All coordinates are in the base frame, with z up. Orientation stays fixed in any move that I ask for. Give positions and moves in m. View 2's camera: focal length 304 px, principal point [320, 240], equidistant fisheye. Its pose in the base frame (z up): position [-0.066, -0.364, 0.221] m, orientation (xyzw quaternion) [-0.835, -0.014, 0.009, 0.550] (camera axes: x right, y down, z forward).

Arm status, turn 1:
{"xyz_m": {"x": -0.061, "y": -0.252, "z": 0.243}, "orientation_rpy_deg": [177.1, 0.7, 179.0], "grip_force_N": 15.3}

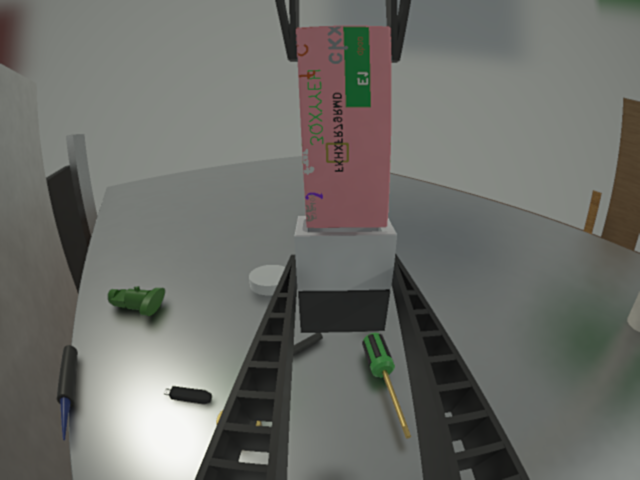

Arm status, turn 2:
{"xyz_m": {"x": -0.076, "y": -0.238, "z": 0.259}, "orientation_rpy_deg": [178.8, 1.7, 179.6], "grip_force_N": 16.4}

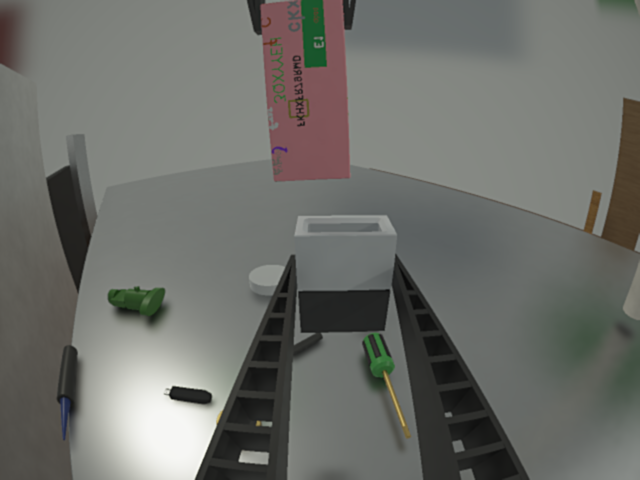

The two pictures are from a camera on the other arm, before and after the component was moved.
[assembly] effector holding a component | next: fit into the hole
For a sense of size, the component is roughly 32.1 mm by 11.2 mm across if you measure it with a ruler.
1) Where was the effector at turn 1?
{"x": -0.061, "y": -0.252, "z": 0.243}

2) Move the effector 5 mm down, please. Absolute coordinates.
{"x": -0.076, "y": -0.238, "z": 0.254}
